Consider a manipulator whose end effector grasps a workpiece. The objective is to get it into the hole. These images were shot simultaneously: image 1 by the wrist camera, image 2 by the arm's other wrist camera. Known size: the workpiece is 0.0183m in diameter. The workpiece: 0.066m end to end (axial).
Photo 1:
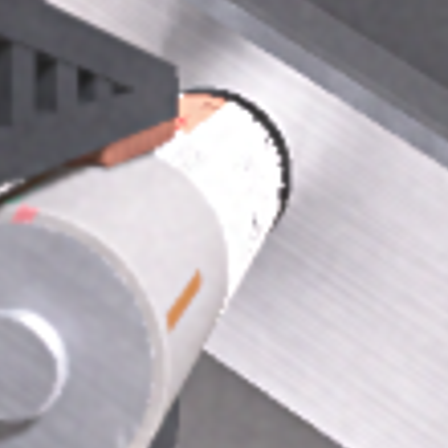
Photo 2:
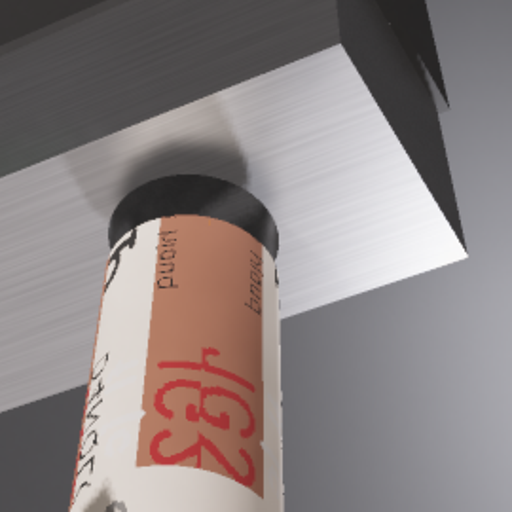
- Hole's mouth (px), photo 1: [207, 172]
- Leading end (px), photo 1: [197, 180]
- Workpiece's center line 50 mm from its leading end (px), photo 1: [79, 297]
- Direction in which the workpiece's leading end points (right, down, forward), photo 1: [0.19, 0.00, 0.98]
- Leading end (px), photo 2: [191, 277]
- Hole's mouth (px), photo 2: [193, 239]
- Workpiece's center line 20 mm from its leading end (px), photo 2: [180, 458]
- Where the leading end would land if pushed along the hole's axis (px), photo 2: [194, 238]
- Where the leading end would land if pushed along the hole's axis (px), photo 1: [204, 172]
